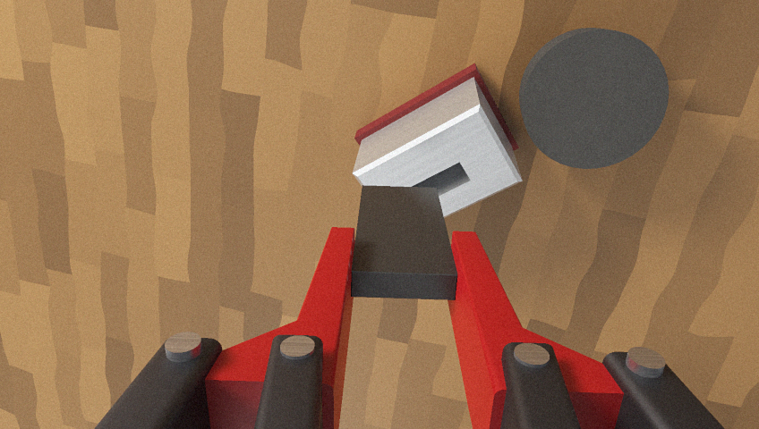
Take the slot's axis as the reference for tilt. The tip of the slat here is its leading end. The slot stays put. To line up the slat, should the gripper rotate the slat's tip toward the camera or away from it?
Rotate the tip 8° toward the camera.
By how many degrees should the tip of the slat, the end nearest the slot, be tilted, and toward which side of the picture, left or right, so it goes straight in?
4° to the right
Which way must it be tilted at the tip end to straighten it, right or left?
right
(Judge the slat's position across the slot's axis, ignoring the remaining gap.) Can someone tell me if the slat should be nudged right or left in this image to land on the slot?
It should be nudged right.
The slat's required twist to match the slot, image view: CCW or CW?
CCW
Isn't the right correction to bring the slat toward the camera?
No
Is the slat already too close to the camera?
Yes
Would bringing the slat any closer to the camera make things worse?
Yes
